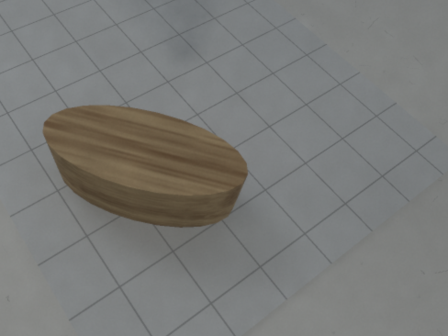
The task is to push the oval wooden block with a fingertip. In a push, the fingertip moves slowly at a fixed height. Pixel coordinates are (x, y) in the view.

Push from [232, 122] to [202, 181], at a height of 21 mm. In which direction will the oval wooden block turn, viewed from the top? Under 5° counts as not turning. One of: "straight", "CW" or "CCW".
CW
